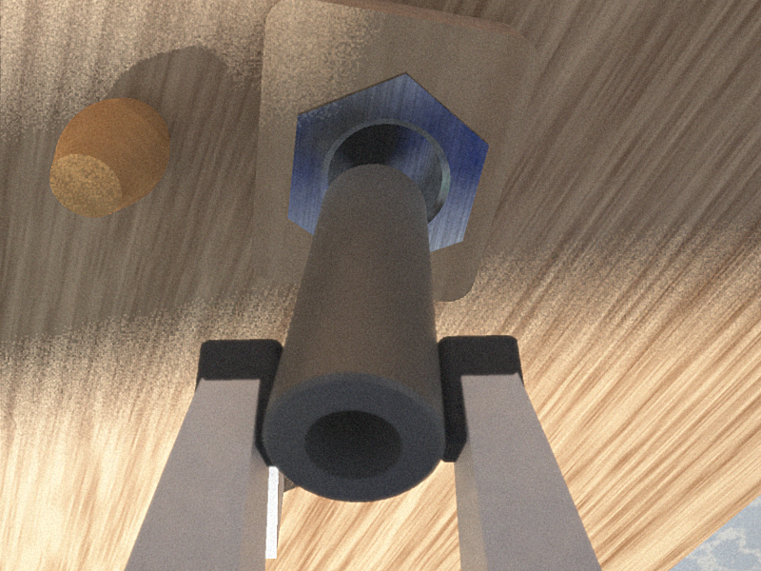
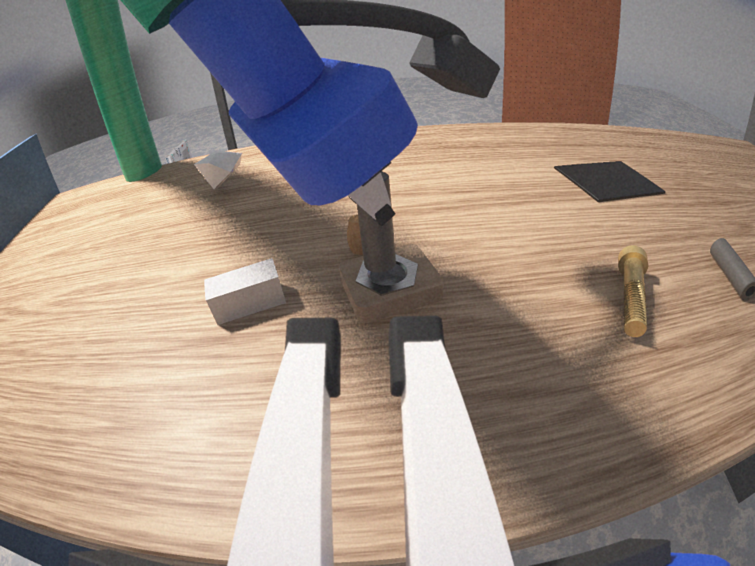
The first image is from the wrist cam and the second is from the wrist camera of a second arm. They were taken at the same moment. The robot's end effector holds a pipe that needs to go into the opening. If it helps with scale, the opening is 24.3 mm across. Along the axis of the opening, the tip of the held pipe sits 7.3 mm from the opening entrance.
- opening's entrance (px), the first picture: (385, 182)
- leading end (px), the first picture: (373, 214)
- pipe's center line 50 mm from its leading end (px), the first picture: (359, 378)
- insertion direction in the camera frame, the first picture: [-0.04, -0.55, 0.83]
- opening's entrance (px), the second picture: (387, 272)
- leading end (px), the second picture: (380, 263)
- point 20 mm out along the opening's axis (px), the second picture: (385, 248)
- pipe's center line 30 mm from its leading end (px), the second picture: (376, 223)
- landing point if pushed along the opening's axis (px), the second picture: (380, 272)
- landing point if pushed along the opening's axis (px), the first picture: (372, 198)
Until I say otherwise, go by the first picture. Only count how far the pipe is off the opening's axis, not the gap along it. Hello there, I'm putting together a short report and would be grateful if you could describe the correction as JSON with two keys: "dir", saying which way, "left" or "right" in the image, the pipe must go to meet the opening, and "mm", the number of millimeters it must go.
{"dir": "right", "mm": 3}
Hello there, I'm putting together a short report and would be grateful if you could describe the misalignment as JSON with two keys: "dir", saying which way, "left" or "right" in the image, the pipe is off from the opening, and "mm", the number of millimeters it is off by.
{"dir": "left", "mm": 3}
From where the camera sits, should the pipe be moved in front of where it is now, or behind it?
in front
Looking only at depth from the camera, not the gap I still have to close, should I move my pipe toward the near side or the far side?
Toward the near side.
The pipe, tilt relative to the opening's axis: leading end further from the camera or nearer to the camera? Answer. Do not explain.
further
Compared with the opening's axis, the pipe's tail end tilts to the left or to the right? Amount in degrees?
left, 4 degrees
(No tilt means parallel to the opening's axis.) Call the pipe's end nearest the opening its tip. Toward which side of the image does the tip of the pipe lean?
Right
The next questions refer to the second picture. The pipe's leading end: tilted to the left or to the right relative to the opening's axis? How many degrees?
right, 1 degree
